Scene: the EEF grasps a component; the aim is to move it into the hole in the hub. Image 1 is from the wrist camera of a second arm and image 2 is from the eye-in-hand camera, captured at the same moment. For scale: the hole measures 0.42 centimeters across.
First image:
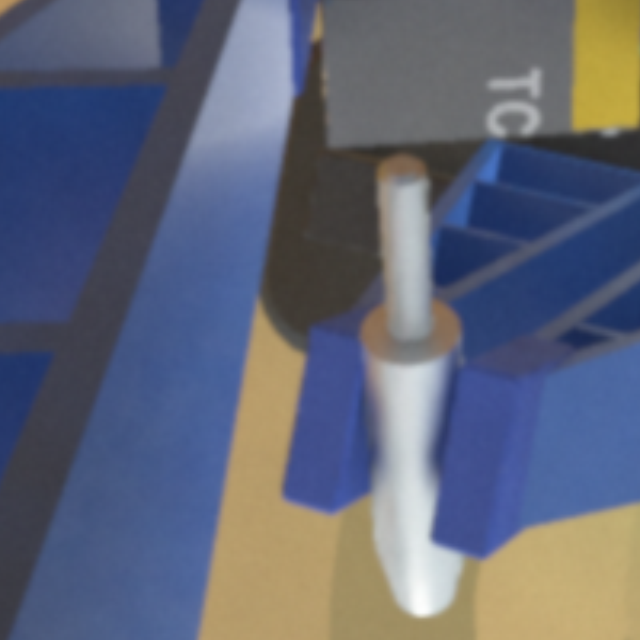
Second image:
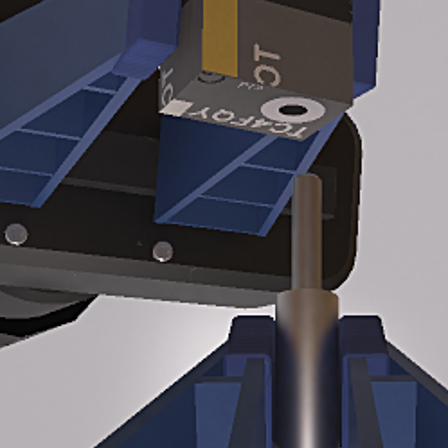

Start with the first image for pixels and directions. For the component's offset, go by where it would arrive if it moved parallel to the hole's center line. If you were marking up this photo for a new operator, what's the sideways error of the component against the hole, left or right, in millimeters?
Left, 1 mm
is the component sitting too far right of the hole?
no
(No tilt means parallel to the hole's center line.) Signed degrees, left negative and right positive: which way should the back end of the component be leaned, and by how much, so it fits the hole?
-1.6°
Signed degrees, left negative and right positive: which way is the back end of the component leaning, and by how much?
+1.6°
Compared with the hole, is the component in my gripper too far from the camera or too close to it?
It's too far from the camera.
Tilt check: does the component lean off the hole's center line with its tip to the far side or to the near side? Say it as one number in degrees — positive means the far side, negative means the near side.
-3.0
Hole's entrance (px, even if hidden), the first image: (410, 69)
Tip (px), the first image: (401, 165)
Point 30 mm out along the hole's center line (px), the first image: (415, 367)
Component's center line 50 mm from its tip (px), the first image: (424, 586)
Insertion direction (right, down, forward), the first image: [0.01, -0.90, -0.43]
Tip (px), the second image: (306, 176)
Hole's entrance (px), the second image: (293, 110)
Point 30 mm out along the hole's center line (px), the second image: (293, 310)
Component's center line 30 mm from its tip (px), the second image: (307, 383)
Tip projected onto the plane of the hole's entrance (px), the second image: (306, 104)
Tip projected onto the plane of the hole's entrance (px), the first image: (399, 51)
